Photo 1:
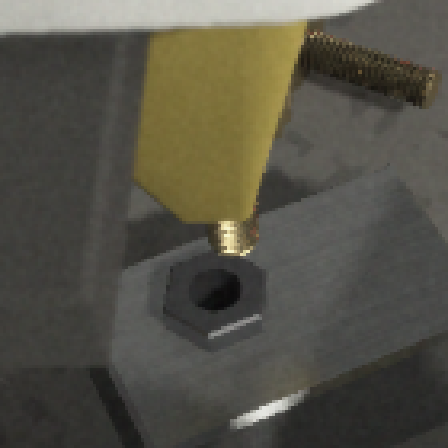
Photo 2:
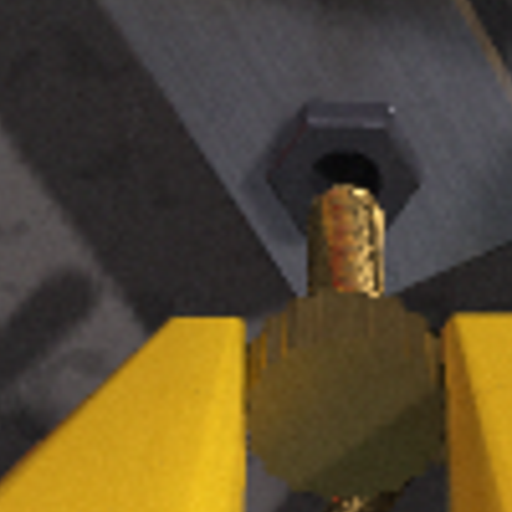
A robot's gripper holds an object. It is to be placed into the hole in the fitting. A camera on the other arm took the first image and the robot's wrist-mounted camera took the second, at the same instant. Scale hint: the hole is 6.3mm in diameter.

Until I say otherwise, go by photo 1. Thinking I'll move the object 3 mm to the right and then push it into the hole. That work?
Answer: Not yet. That move goes the wrong way. Move the object 3 mm to the left. Then guide it straight in.
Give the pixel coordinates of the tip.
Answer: (233, 237)
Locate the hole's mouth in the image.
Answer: (215, 289)
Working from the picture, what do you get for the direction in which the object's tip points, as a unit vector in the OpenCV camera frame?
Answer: [0.05, 0.59, 0.80]
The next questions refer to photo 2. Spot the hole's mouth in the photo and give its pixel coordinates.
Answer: (344, 181)
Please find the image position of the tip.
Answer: (344, 216)
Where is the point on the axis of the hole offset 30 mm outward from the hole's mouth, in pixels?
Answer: (345, 396)
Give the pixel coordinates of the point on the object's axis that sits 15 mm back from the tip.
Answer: (345, 324)
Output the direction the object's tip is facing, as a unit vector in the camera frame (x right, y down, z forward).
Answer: [-0.01, -0.63, 0.78]
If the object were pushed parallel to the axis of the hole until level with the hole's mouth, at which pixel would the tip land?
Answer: (344, 153)
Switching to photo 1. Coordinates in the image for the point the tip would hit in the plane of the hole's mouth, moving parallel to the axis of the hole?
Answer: (238, 289)
